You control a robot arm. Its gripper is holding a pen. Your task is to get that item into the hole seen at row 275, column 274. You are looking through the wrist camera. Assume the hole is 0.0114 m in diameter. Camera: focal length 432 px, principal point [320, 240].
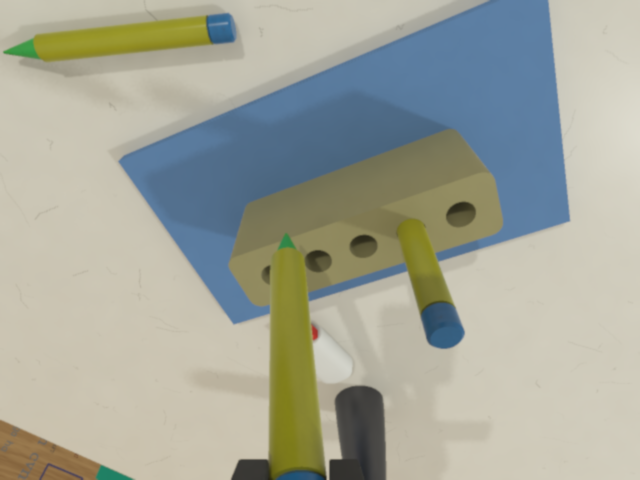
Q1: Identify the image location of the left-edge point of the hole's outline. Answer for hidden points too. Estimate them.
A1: [261, 273]
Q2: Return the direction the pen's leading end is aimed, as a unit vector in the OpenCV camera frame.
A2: [-0.09, -0.54, 0.84]
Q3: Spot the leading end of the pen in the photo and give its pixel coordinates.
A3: [286, 234]
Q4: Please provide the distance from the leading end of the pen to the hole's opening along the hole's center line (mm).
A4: 15
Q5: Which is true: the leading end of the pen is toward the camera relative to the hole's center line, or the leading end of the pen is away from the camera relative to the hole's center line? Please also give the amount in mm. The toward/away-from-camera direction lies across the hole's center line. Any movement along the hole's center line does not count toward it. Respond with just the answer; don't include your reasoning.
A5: 31 mm toward
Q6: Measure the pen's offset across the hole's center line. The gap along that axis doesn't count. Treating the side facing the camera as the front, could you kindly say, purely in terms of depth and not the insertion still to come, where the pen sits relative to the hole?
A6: In front of it
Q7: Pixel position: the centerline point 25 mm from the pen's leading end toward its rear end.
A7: [288, 277]
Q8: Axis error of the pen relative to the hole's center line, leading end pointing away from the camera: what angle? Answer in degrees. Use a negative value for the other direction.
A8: 1
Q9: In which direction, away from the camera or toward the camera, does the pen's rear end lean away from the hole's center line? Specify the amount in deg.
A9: 1 deg toward
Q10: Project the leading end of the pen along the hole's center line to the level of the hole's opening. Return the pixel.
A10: [288, 212]
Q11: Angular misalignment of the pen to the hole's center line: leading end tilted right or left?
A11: Left
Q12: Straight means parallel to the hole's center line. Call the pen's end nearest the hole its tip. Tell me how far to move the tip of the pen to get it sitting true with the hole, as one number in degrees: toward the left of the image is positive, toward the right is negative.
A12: -5°
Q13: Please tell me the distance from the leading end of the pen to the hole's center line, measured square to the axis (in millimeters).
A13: 31
